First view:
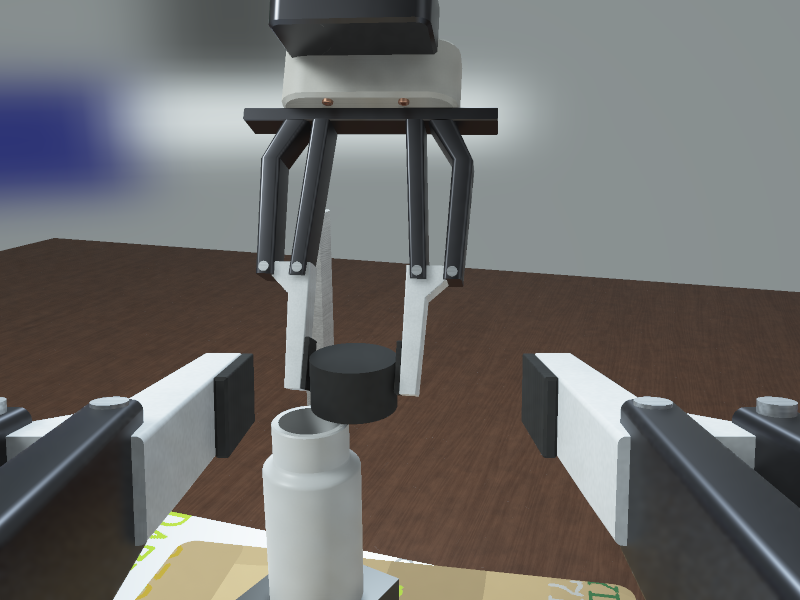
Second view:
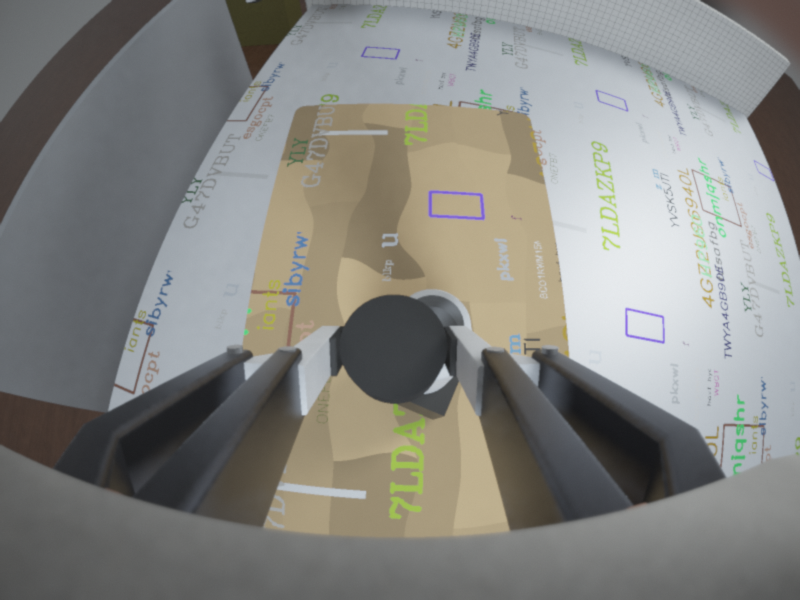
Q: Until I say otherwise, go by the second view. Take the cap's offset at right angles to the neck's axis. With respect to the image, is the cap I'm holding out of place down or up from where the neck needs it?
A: down

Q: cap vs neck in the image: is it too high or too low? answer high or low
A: low

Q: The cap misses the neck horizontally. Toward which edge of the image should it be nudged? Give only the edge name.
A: right
